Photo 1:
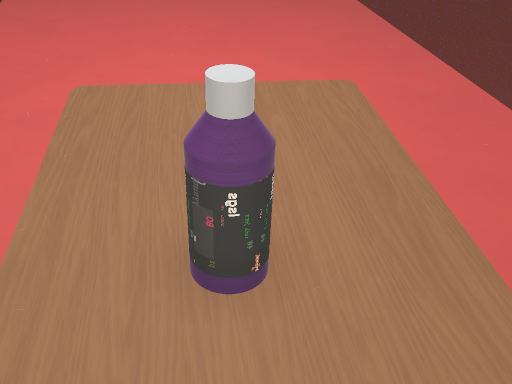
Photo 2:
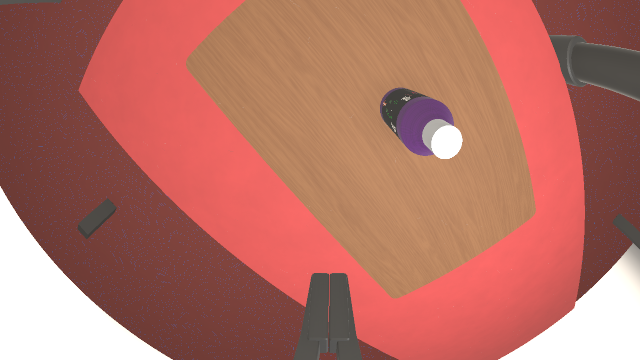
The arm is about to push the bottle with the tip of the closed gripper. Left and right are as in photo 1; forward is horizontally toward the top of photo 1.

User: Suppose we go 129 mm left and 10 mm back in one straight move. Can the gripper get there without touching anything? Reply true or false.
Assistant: true
